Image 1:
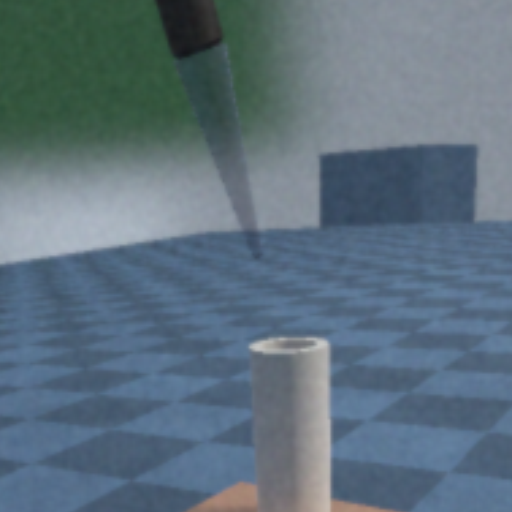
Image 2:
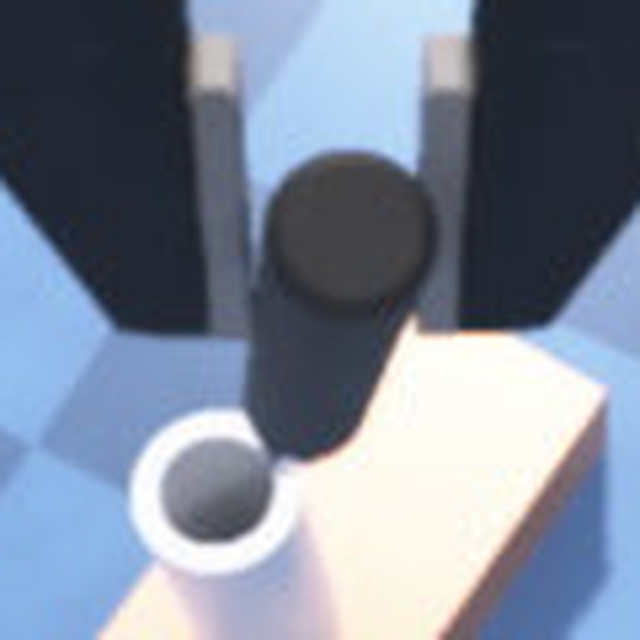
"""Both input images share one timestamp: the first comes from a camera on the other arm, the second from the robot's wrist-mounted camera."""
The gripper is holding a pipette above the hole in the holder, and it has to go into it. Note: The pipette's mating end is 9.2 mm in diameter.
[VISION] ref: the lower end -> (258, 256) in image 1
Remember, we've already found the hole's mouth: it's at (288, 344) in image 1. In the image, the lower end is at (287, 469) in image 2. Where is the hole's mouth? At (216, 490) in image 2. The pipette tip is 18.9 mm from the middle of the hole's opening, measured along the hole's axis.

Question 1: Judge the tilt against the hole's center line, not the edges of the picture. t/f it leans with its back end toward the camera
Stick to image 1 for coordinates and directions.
true
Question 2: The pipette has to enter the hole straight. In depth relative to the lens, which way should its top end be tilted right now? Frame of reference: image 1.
Away from the lens
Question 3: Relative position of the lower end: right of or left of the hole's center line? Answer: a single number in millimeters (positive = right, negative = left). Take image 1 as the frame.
-5
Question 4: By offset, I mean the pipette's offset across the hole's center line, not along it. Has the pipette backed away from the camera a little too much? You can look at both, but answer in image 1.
No
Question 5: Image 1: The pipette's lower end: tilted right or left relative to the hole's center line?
Right
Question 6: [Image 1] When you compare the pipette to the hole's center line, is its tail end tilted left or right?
Left
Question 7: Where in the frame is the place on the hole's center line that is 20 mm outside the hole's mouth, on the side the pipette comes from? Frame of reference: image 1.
(285, 244)
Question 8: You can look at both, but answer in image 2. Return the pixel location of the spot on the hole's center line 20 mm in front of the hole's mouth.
(183, 409)
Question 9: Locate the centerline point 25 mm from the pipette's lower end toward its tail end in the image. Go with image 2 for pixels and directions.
(299, 425)
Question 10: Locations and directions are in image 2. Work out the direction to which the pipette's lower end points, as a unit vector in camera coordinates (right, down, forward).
[-0.07, 0.18, 0.98]
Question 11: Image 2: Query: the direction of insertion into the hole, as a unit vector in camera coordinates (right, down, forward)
[0.09, 0.41, 0.91]
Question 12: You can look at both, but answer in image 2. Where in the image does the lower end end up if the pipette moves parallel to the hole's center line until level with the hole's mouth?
(310, 542)
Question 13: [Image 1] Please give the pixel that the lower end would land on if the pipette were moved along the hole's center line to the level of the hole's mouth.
(262, 355)
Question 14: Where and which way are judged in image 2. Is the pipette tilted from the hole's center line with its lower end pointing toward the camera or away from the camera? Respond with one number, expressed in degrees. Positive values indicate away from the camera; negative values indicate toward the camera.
16.1
